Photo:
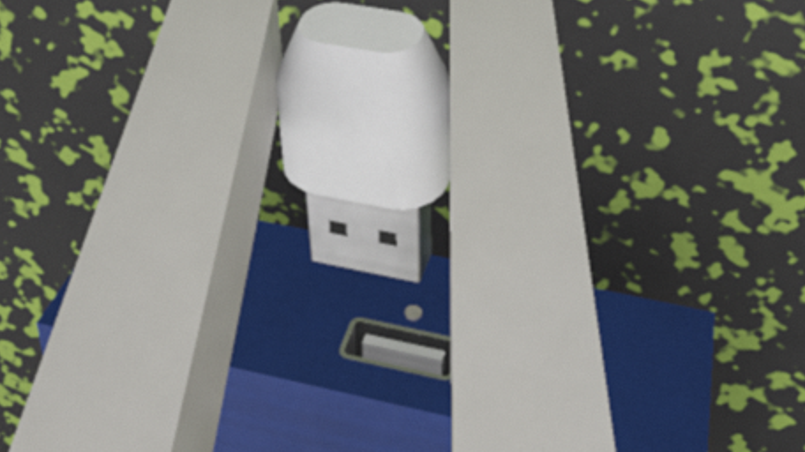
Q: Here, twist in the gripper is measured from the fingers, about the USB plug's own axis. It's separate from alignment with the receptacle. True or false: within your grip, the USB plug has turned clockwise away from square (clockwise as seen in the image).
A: True
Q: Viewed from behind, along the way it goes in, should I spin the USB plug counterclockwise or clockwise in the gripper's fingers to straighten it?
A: counterclockwise
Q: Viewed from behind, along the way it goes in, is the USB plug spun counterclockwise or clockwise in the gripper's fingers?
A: clockwise
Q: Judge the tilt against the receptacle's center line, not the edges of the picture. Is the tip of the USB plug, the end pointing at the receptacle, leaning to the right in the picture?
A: Yes
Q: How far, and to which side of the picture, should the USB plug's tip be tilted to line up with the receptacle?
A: 2° to the left
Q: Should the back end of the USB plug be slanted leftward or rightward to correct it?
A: It should be slanted rightward.
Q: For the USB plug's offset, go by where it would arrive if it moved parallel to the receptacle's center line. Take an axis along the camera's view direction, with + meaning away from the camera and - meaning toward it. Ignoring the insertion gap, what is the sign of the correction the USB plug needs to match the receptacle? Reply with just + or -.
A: +
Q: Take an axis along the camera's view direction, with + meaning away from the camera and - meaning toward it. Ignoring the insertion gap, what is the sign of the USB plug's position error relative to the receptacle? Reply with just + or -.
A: -
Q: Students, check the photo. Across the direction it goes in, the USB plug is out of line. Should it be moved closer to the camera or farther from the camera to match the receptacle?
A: Farther
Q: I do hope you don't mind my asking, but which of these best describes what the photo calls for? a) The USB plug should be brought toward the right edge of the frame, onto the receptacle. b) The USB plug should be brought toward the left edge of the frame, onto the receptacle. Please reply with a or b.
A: a
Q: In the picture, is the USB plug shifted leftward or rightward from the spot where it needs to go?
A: It's shifted leftward.
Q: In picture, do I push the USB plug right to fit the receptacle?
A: Yes
